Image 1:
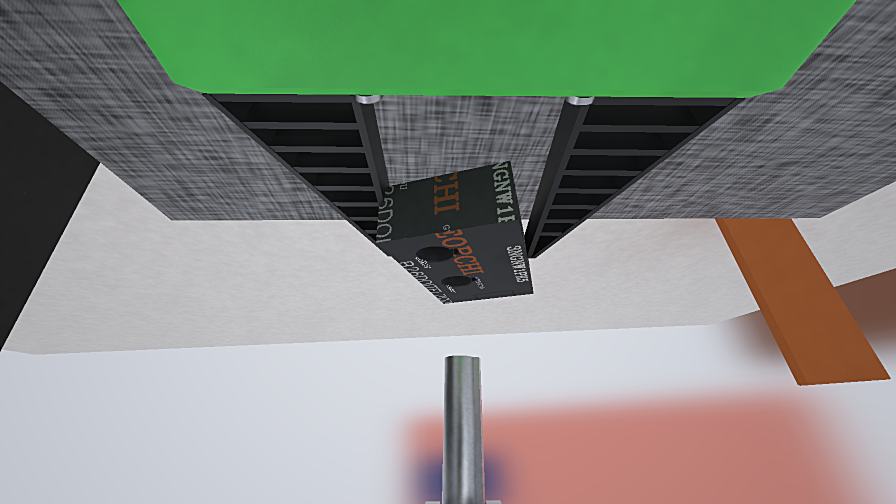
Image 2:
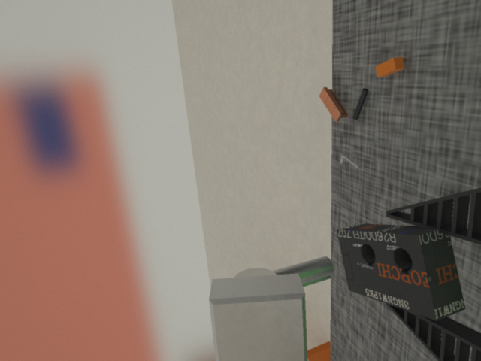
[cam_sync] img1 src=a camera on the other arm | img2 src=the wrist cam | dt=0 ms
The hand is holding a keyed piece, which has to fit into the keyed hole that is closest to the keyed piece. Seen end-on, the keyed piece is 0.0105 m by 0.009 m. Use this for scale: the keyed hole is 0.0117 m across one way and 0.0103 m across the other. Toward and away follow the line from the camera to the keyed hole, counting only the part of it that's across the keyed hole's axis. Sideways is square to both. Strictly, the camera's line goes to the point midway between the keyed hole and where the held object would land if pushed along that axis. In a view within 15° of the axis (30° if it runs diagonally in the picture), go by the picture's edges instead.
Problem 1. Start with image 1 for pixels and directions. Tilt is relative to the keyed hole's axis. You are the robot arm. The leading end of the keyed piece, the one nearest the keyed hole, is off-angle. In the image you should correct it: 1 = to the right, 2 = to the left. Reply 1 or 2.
2

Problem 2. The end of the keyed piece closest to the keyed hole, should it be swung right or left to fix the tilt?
It should be swung left.

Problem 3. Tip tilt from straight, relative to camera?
4° away from the camera.

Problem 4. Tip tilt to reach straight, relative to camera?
4° toward the camera.

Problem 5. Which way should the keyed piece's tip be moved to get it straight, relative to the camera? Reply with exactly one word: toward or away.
toward
